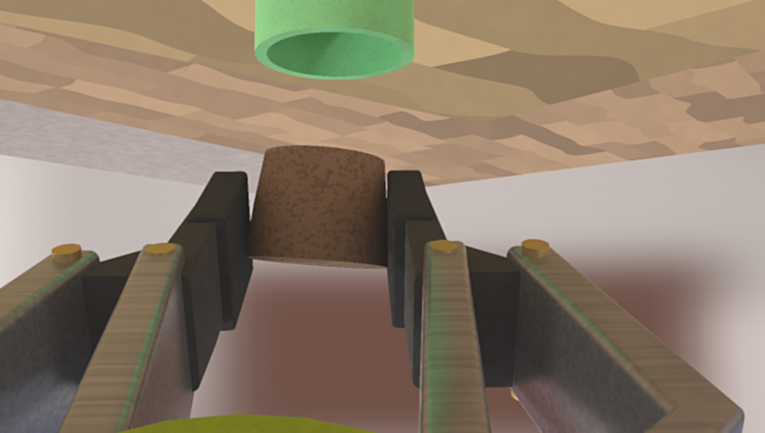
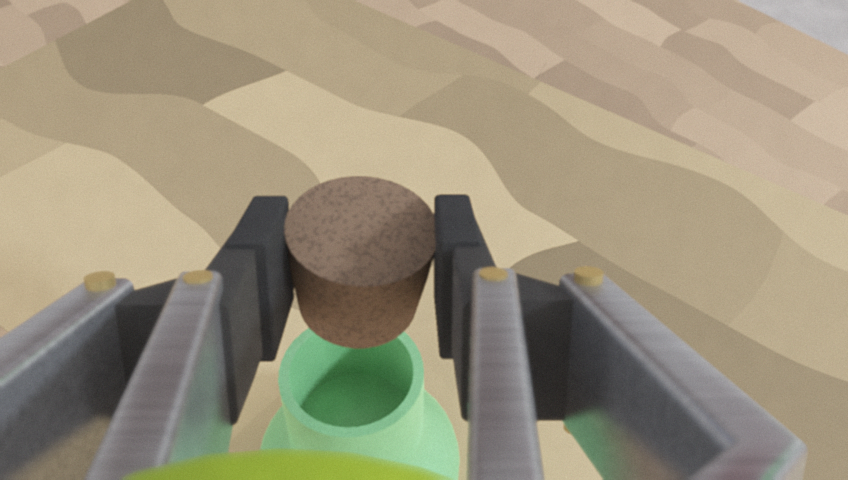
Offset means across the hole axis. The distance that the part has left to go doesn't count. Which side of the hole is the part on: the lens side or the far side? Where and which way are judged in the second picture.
the far side
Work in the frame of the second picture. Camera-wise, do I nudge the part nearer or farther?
nearer
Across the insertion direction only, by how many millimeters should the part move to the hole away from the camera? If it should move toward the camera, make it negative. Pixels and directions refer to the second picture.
-4 mm
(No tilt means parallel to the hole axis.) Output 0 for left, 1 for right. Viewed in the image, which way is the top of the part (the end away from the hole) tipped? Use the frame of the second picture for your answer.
1
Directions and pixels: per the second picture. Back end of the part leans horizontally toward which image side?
Right
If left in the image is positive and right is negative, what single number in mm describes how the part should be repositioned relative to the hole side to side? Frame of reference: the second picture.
+3 mm
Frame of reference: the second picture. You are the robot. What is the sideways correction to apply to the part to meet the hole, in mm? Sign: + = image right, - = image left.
-3 mm
